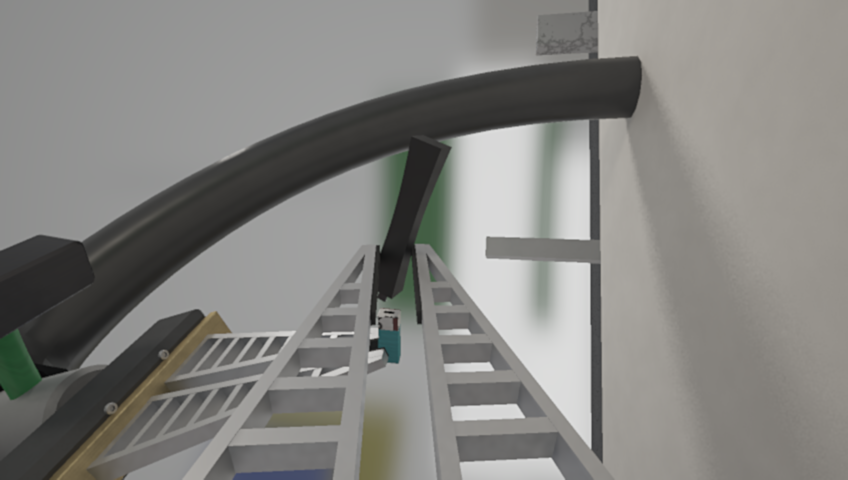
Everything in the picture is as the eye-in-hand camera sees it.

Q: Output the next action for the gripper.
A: Tilt the gripped component's tail end 17 degrees to the left, pivoting on its tip. Turn it 19 degrees anticlockwise, as seen from its tail end. Move the gripped component 2.8 mm to the right and 1.3 mm toward the viewer. Then slide it straight in.
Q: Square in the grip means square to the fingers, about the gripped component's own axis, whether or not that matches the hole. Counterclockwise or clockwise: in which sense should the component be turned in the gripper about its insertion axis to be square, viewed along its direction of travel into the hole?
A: Counterclockwise
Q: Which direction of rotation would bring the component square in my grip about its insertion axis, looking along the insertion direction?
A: Counterclockwise
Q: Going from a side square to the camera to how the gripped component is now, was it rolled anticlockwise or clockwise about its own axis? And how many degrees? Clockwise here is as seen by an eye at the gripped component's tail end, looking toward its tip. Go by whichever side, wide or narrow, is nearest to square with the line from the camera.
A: Unclear from this view: probably between 46 degrees clockwise and 7 degrees clockwise. I'd look again from closer, or from another side.
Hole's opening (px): (389, 312)
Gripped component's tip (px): (381, 299)
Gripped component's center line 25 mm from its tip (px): (399, 243)
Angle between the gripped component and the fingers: 90 degrees
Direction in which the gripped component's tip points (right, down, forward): [-0.30, 0.87, 0.40]
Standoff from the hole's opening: 5.3 mm
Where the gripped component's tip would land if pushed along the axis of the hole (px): (381, 310)
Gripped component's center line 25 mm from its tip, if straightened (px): (379, 242)
